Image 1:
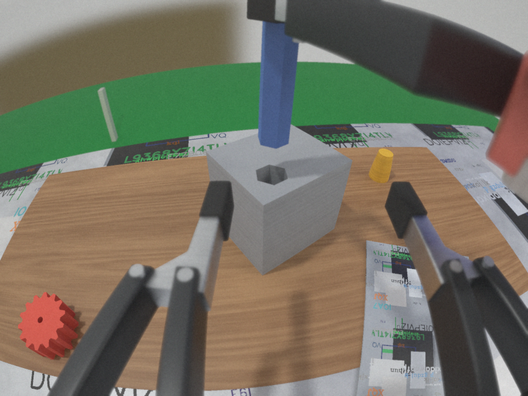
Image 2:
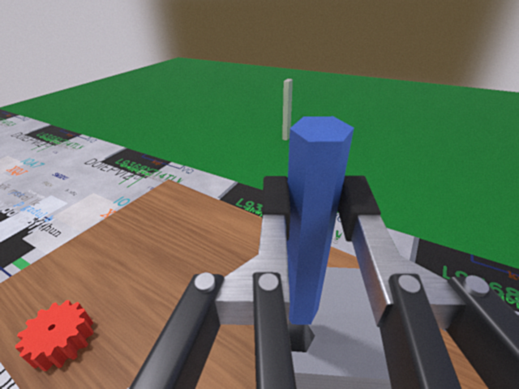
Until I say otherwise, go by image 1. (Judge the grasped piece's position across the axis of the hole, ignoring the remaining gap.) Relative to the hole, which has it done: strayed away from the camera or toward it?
away

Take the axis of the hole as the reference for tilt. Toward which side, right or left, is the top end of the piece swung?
right

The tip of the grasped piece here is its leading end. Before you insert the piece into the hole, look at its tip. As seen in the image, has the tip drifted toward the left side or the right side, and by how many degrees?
The left side, 2 degrees

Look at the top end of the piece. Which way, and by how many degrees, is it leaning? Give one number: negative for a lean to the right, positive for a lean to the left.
-2°

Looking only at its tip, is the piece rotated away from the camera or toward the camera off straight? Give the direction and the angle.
Away from the camera, 2°

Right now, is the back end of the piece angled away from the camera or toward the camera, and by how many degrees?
Toward the camera, 2 degrees

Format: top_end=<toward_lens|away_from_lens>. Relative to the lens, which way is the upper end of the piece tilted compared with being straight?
top_end=toward_lens
